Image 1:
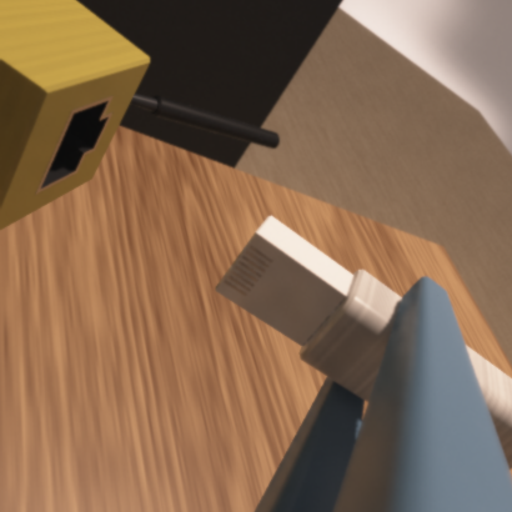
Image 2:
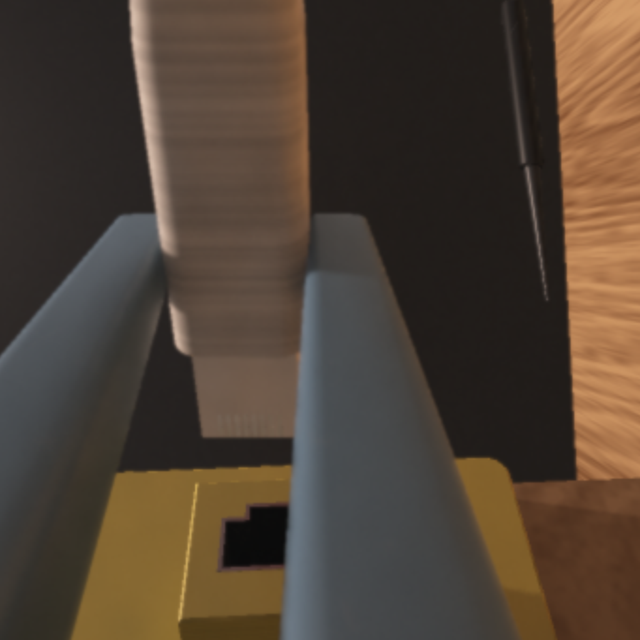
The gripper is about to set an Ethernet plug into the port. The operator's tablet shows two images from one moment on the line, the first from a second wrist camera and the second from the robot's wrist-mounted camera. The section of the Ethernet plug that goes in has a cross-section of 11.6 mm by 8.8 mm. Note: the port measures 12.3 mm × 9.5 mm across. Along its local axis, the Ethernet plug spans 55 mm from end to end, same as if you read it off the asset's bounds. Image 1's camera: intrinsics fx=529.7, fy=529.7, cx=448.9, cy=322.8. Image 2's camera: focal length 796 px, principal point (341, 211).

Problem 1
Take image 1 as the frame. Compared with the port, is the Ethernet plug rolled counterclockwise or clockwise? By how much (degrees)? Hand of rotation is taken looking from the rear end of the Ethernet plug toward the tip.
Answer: clockwise, 3°
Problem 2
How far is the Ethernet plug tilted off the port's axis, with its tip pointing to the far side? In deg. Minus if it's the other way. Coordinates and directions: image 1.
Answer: 0
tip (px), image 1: (241, 251)
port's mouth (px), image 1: (74, 144)
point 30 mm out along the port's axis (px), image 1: (277, 282)
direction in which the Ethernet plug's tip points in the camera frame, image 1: [-0.75, -0.56, -0.35]
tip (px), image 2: (253, 418)
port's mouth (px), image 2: (268, 541)
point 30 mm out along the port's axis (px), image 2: (256, 381)
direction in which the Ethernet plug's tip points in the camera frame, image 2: [0.00, 0.85, 0.53]
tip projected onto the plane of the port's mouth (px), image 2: (263, 540)
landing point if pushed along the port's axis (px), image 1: (77, 139)
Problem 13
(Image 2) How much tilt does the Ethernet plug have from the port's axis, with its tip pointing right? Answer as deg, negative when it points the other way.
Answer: 0
